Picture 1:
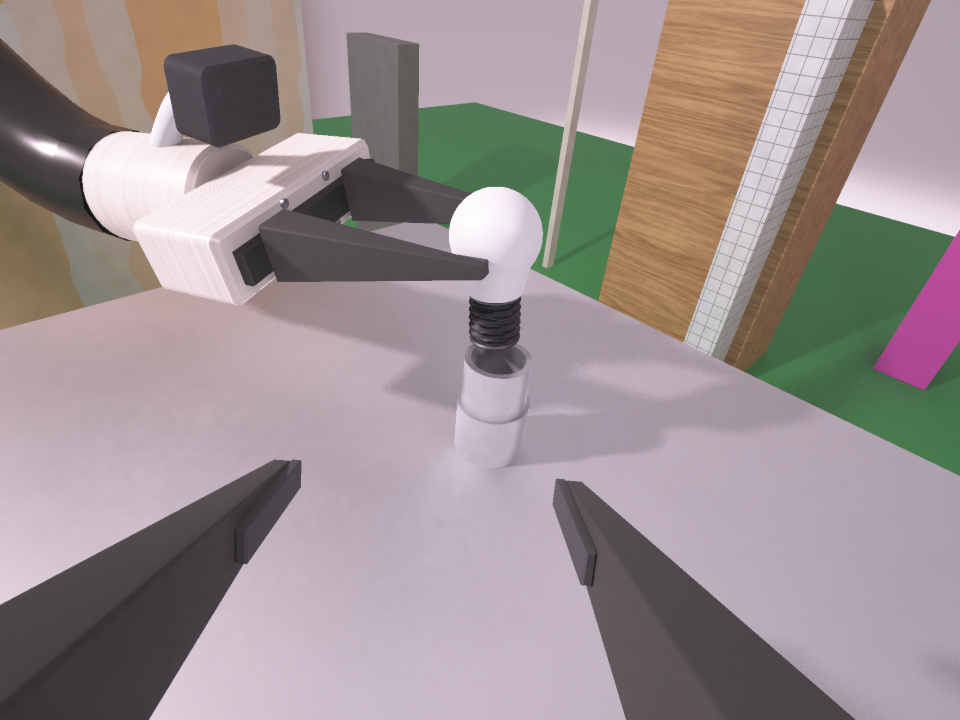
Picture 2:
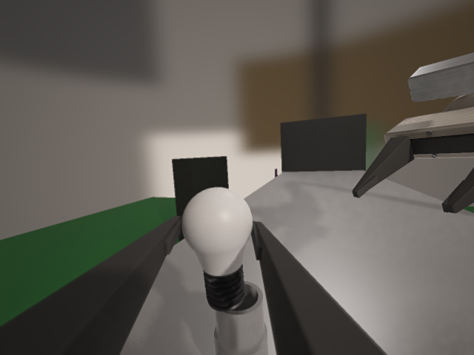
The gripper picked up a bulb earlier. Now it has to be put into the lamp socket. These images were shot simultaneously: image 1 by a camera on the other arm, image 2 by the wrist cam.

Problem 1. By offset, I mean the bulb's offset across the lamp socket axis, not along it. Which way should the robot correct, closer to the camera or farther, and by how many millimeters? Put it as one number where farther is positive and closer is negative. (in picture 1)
-9.6 mm
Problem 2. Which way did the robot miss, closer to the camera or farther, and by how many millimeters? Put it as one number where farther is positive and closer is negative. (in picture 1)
+9.6 mm
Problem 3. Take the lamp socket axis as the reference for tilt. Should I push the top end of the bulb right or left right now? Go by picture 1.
Right
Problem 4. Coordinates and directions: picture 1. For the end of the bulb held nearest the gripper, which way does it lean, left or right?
left
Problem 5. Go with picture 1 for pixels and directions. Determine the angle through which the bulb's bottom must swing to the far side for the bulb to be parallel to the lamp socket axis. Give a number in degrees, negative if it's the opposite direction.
4
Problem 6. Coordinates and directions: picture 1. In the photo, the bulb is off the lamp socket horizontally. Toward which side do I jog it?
The right side
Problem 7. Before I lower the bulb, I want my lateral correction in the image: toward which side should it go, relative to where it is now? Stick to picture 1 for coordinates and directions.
The right.
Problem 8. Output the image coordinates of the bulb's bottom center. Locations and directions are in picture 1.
(494, 338)
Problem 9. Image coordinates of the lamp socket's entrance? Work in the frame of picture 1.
(498, 357)
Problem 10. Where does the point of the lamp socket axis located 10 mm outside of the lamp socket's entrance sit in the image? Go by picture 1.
(500, 341)
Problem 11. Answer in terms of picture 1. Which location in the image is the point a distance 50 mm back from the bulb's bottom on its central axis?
(495, 243)
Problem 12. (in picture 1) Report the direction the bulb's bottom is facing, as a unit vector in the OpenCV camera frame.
[0.00, 0.85, 0.52]
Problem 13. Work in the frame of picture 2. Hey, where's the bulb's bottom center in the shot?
(226, 296)
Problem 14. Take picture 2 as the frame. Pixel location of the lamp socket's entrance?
(238, 295)
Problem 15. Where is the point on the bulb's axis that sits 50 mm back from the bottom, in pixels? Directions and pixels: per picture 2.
(218, 227)
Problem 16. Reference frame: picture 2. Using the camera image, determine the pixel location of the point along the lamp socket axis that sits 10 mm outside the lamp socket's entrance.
(237, 282)
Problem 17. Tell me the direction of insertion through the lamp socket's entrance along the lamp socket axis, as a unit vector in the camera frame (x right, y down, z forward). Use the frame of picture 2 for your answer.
[0.05, 0.99, 0.11]
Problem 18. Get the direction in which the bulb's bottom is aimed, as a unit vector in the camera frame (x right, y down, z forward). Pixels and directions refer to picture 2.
[0.09, 0.97, 0.21]
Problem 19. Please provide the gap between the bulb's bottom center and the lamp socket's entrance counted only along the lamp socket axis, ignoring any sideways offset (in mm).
4.6 mm
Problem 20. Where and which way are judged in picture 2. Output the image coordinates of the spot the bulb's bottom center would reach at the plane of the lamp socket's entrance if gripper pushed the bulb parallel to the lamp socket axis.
(226, 302)
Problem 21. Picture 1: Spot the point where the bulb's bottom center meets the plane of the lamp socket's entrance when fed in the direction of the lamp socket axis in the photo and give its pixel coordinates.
(493, 346)
